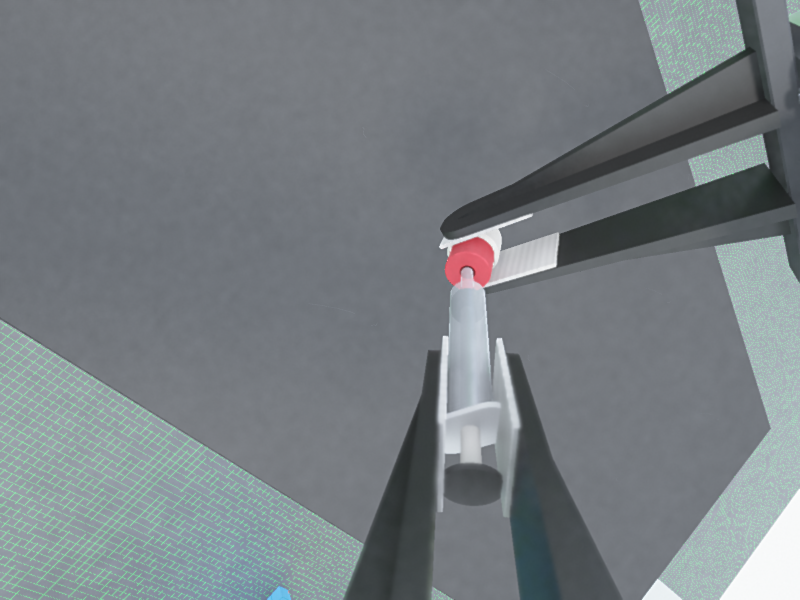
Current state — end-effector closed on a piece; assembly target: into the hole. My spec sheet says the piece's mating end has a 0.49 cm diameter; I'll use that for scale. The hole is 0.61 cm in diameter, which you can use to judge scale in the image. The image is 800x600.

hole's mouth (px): (467, 272)
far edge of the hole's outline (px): (465, 278)
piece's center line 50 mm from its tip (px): (469, 368)
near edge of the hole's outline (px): (469, 265)
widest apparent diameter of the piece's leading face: 11 px
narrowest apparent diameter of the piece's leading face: 9 px
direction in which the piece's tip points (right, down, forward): [0.09, -0.59, 0.80]
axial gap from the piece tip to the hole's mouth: 2 mm
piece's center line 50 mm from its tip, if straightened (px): (439, 366)
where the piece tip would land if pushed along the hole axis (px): (467, 269)
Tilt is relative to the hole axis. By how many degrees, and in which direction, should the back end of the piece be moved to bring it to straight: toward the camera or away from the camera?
2°, away from the camera
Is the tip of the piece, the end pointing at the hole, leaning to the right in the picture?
No
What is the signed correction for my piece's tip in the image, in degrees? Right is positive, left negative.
9°
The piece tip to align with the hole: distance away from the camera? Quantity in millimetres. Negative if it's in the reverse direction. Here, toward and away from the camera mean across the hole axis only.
1
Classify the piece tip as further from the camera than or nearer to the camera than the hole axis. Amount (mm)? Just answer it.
nearer, 1 mm
